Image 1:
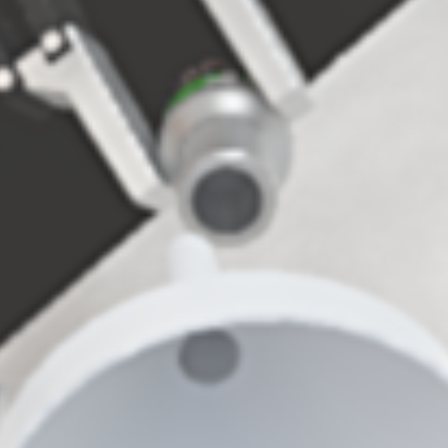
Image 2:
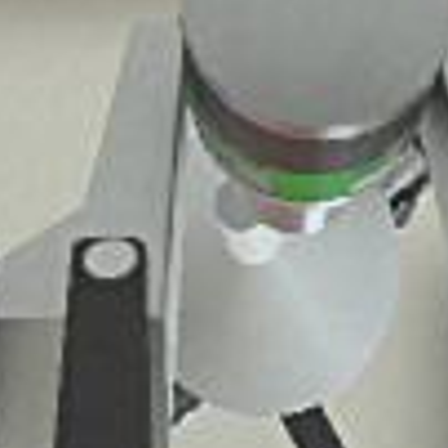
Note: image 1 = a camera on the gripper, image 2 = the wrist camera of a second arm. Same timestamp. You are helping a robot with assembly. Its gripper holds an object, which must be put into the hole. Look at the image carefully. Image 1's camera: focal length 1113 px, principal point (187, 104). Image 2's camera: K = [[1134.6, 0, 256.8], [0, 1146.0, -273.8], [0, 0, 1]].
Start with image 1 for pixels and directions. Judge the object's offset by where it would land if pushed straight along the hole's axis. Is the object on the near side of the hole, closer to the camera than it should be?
No
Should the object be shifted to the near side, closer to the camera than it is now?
Yes
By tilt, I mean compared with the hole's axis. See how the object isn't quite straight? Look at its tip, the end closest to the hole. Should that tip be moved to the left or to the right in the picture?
Right
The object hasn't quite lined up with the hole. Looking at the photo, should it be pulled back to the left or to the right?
It should be pulled back to the right.
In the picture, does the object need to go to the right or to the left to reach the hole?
It needs to go to the right.
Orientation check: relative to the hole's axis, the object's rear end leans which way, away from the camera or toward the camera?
away
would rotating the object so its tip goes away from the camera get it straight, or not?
yes
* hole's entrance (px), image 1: (226, 201)
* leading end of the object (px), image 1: (188, 257)
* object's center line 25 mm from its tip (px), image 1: (202, 322)
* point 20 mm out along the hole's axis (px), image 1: (227, 237)
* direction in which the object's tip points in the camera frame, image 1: [-0.09, -0.27, 0.96]
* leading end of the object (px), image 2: (240, 203)
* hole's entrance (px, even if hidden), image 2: (294, 165)
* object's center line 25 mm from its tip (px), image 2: (249, 224)
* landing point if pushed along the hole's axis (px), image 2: (241, 169)
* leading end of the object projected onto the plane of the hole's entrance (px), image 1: (191, 222)
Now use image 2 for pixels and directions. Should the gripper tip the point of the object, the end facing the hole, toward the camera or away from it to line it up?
Away from it
